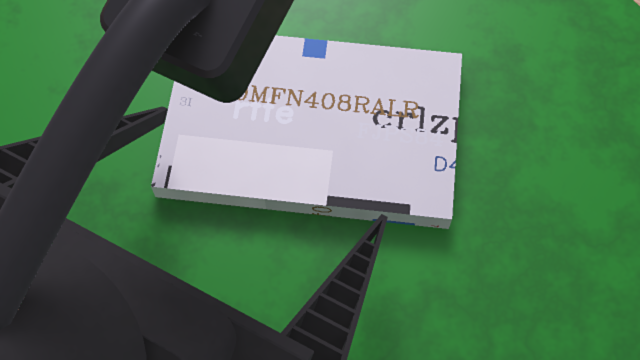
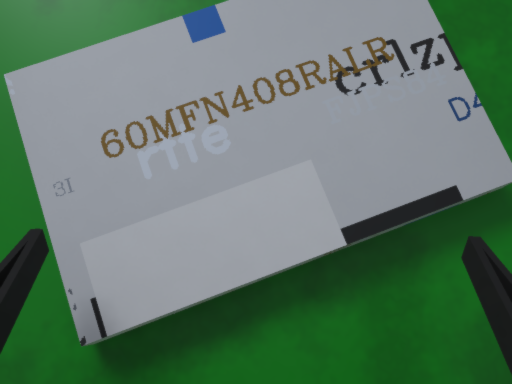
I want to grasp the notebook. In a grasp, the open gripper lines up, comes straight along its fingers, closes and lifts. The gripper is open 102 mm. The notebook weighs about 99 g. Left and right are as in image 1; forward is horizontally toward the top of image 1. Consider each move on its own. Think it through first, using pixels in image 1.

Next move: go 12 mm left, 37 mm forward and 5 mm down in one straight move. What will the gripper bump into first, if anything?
Path of the gripper's tip: (269, 166) to (244, 96)
Height above the table: 29 mm to 24 mm
Nothing is in the way.
Answer: Nothing

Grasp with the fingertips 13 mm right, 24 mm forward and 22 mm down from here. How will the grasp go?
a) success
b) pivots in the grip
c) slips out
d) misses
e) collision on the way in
Open fingertips: (205, 95) and (403, 190)
Their height above the table: 6 mm
Way in: a finger hits the notebook at (192, 107).
Answer: e

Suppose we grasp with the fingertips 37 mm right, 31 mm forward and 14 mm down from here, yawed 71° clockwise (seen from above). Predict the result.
Open fingertips: (337, 222) and (371, 23)
Their height above the table: 15 mm
Way in: clear.
Between the pads: nothing. They close 1 mm to the side of it.
Answer: The fingers miss it, and close on air.
